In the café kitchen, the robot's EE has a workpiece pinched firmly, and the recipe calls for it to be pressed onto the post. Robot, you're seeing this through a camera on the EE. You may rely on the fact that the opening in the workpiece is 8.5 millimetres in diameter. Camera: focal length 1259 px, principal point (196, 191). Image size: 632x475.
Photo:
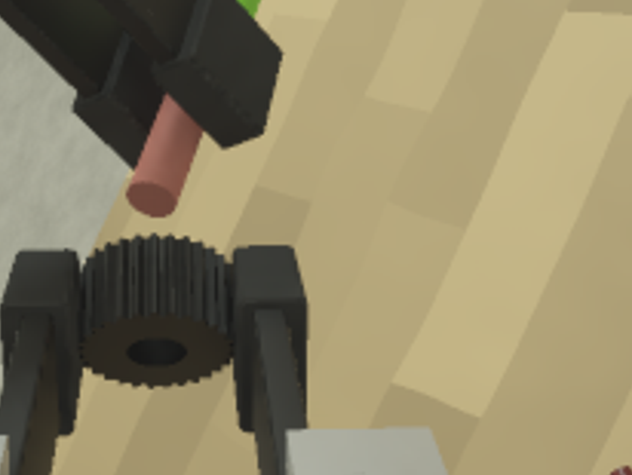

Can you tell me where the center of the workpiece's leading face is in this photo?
(156, 275)
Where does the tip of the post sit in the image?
(151, 199)
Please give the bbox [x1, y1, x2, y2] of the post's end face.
[126, 181, 176, 217]
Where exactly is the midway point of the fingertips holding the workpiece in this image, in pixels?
(156, 309)
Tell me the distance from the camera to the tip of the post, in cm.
19.1 cm
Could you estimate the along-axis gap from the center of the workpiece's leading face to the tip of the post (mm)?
13 mm
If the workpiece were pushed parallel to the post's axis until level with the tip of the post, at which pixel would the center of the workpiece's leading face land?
(179, 212)
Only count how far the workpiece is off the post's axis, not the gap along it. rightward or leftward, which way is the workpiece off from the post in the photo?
rightward
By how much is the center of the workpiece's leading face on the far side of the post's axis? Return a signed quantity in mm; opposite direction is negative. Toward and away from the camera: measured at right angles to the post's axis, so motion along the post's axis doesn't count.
+1
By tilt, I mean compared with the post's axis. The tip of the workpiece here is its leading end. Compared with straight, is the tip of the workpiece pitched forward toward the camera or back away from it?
The tip is pitched forward toward the camera.
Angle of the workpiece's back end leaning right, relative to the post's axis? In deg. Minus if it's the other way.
+17
